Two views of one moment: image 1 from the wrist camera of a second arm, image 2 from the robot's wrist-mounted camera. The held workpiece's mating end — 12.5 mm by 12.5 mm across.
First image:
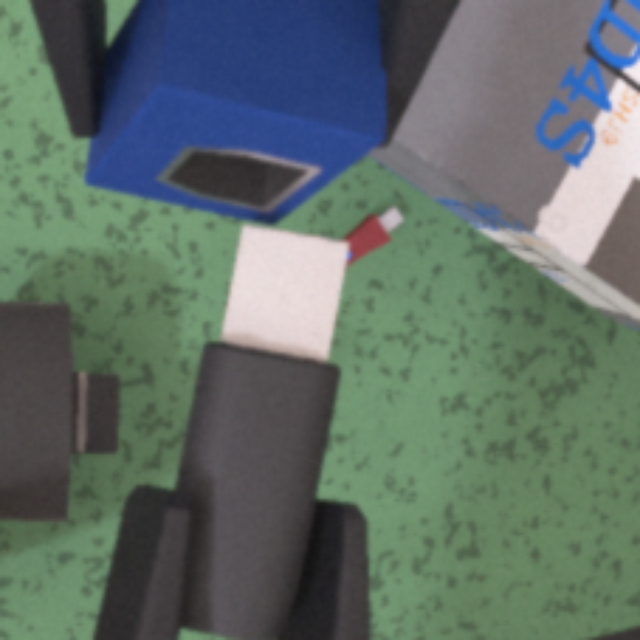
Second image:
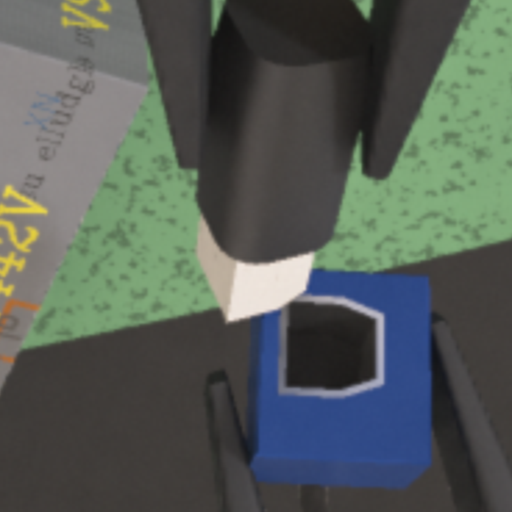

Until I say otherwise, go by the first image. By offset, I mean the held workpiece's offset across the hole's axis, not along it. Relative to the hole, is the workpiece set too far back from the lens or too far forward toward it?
Too far back from the lens, 12.5 mm.
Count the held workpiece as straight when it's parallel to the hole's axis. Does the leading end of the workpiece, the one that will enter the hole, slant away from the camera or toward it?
toward
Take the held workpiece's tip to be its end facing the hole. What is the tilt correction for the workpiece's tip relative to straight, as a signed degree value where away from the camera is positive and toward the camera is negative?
+15°
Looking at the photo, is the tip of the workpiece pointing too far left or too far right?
It's pointing too far right.
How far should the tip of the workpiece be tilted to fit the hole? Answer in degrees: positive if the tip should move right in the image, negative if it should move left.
-7°
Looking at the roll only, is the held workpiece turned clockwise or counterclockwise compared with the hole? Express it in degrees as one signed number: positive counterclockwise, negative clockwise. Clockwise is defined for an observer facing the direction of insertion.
23
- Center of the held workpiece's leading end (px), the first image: x=296, y=237
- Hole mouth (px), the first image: x=233, y=177
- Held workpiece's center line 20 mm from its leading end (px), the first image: x=264, y=401
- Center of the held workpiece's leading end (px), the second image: x=252, y=278
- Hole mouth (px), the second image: x=332, y=346
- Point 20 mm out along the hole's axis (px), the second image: x=356, y=297
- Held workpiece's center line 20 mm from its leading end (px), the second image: x=269, y=182
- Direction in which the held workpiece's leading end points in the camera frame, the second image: [-0.11, 0.70, 0.71]
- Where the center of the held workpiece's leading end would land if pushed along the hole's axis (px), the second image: x=251, y=282
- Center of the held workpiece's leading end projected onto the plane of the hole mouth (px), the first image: x=297, y=222
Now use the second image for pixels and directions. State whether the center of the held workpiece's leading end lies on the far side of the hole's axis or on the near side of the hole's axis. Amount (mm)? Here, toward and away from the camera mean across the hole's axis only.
Far side, 4.9 mm
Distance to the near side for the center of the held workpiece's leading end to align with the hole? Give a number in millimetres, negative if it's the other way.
4.9
